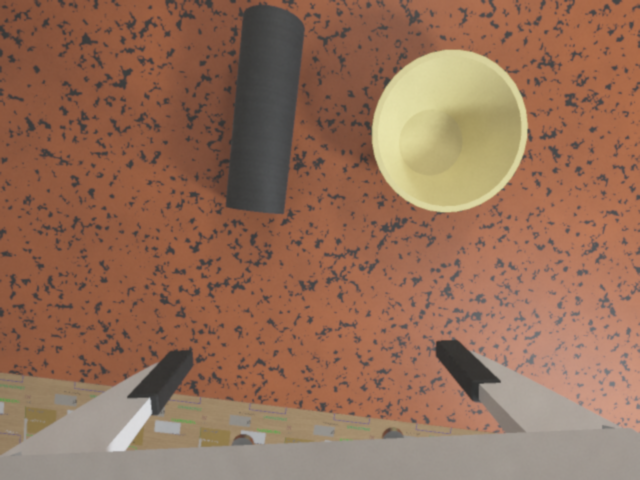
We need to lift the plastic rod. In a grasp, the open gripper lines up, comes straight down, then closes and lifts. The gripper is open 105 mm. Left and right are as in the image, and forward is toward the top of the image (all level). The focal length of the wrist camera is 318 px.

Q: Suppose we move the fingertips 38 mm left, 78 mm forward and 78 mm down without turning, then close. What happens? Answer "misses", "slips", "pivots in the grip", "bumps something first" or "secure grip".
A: secure grip

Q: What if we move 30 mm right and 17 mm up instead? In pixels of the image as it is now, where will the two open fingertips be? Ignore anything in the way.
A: [256, 378] and [528, 367]

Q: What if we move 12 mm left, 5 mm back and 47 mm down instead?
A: [203, 325] and [384, 319]

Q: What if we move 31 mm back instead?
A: [197, 424] and [432, 414]

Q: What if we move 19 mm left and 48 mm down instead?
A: [191, 318] and [372, 311]

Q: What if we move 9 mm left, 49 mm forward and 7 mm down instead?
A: [173, 242] and [414, 234]

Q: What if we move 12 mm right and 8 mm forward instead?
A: [220, 339] and [462, 330]

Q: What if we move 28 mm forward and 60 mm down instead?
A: [227, 266] and [399, 260]
